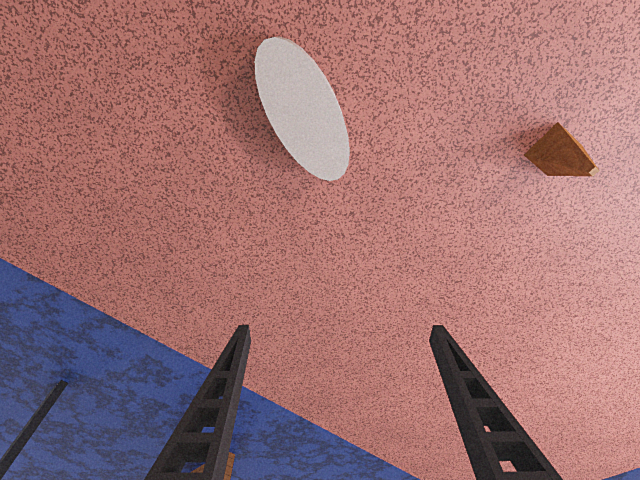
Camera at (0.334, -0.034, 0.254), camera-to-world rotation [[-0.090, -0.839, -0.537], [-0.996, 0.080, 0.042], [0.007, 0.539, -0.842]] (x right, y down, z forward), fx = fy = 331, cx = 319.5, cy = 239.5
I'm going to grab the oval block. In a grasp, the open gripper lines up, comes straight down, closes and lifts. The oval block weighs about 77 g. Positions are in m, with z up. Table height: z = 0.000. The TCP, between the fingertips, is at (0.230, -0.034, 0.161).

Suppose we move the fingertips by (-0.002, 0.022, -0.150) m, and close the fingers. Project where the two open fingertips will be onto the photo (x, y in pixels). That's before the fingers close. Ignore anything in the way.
(255, 188) and (347, 189)

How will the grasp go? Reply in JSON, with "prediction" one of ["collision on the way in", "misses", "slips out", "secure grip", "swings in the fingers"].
{"prediction": "misses"}
